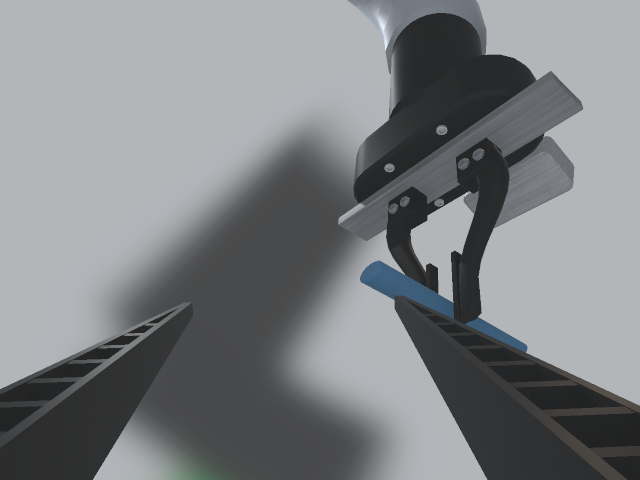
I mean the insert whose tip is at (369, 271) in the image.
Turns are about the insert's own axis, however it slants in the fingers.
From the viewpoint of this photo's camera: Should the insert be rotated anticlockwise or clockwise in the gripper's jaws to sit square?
clockwise
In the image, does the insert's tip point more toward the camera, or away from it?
toward
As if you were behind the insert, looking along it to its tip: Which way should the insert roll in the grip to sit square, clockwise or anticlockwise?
anticlockwise
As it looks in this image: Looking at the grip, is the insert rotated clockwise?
no
